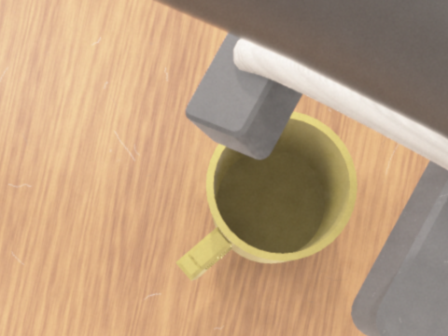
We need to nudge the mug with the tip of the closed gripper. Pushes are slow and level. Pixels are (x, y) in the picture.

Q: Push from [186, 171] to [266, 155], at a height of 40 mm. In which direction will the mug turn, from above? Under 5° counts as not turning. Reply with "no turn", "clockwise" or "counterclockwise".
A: clockwise
